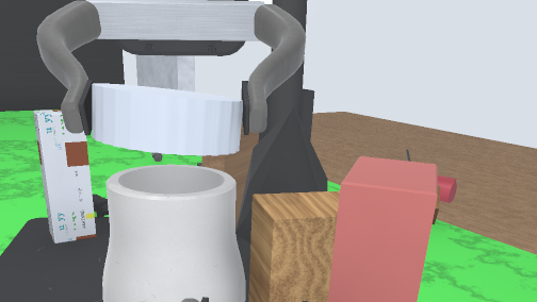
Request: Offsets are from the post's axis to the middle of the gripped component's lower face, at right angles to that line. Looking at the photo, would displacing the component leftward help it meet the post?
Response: No
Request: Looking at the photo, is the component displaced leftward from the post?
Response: Yes
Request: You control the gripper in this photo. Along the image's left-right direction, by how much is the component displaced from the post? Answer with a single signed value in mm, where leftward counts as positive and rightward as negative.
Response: +1.3 mm
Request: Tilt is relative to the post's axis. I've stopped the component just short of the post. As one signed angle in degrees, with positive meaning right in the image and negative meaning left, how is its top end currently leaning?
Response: 5°
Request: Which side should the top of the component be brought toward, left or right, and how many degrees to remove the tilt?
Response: Left, 5°
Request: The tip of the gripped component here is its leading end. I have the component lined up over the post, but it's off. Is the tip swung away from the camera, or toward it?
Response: Toward the camera.
